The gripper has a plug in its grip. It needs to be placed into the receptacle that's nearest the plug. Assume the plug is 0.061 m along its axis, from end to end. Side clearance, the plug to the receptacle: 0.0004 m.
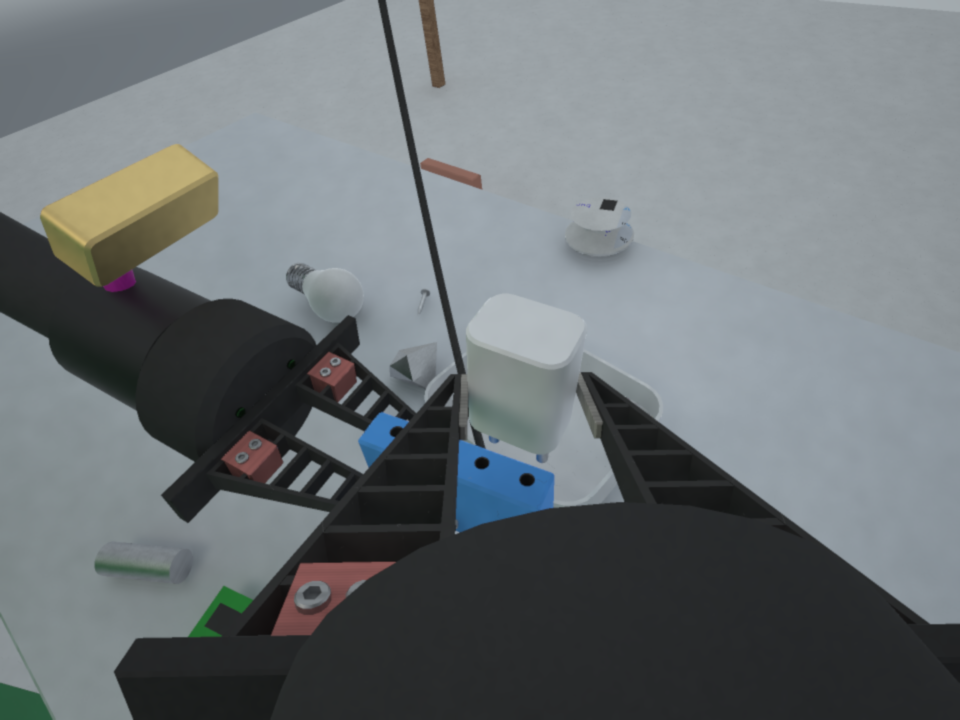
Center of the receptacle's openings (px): (504, 471)
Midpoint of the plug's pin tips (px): (517, 448)
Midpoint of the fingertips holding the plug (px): (520, 379)
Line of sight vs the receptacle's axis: 34°
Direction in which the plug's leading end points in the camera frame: [0.01, 0.69, 0.72]
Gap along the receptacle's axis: 12.7 mm
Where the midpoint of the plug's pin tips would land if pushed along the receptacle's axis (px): (518, 468)
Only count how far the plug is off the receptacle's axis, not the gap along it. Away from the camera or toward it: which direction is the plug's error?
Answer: Away from the camera.
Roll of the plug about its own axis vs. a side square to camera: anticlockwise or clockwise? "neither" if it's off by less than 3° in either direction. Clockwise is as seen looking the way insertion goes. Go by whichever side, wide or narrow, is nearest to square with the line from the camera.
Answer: Clockwise
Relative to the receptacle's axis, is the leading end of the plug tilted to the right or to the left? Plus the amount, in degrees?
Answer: Left, 4°
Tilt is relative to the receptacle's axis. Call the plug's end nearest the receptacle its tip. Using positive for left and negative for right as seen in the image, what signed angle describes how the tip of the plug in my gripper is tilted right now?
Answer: 4°
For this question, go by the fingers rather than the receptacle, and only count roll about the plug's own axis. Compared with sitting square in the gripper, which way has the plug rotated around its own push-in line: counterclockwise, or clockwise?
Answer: It has rotated clockwise, by 28 degrees.
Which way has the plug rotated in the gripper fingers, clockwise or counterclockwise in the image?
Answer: Clockwise
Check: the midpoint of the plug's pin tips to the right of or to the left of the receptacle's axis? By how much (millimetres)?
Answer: Right, 5.7 mm
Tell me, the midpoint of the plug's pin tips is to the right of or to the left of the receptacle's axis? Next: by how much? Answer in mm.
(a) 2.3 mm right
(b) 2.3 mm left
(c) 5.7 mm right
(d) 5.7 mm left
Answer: c
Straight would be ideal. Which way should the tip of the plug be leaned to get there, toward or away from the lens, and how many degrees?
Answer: Toward the lens, 2°
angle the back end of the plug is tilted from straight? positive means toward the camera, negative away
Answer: +2°
